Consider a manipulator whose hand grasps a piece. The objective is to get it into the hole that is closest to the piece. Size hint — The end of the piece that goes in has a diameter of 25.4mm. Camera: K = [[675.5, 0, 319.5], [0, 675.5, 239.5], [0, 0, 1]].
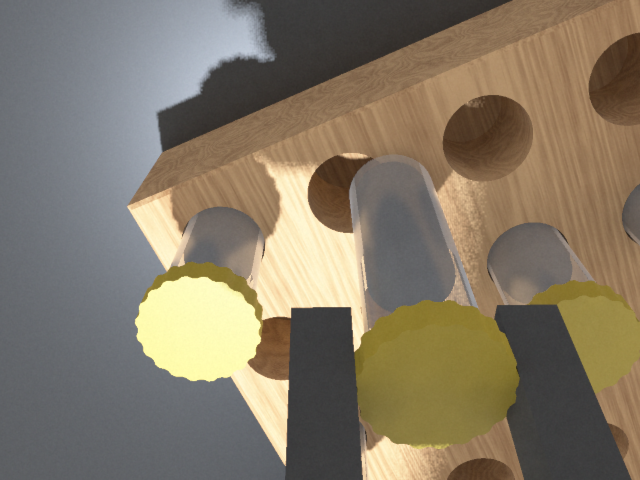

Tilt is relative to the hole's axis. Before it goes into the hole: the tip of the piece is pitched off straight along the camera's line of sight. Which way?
Toward the lens

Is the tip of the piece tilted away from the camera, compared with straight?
No

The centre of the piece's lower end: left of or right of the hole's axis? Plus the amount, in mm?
Right, 12.2 mm
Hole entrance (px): (350, 194)
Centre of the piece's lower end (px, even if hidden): (391, 192)
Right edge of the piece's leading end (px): (428, 185)
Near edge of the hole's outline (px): (343, 153)
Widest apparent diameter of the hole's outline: 87 px
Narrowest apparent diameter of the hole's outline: 80 px
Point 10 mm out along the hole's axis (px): (351, 207)
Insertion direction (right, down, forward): [0.00, -0.44, 0.90]
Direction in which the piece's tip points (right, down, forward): [-0.01, -0.50, 0.87]

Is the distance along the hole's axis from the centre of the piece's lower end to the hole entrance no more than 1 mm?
Yes
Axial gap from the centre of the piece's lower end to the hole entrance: 0.9 mm
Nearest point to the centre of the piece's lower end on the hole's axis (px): (350, 195)
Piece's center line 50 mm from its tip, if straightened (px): (410, 271)
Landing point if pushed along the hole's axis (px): (390, 190)
